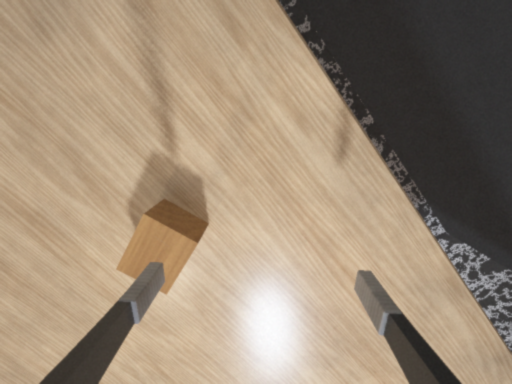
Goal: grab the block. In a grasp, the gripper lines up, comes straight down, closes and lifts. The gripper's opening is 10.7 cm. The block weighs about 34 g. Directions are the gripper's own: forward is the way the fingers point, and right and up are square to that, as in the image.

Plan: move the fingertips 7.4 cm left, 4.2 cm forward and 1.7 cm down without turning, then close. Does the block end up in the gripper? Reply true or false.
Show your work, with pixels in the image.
Open fingertips: (97, 252) and (233, 257)
Their height above the table: 0.9 cm
Way in: clear.
The fingers overlap it by 2.1 cm from their tips.
Width at the pads: 4.7 cm
Once gripped, the pads press on it about 15° from head-on.
Weight: about 34 g
Center of mass: (165, 245), 1.4 cm horizontally from the middle of where it's gripped
The pads can hold that.
Answer: true

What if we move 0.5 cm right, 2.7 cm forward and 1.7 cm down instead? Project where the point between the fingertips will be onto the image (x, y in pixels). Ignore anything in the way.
(266, 271)

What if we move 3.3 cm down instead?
(257, 321)

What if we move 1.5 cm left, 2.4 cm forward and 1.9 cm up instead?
(237, 225)

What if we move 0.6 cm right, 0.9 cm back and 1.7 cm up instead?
(271, 259)

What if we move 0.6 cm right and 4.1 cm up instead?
(273, 207)

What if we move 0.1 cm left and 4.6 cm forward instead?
(259, 236)
